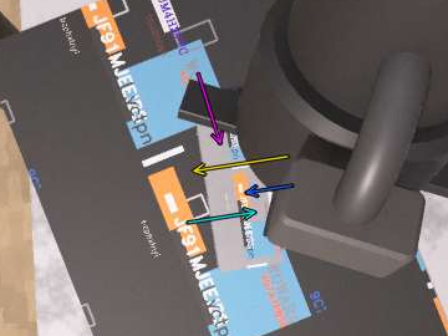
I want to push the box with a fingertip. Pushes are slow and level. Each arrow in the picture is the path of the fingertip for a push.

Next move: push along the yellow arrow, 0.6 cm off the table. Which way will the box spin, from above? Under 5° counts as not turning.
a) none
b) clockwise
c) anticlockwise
c
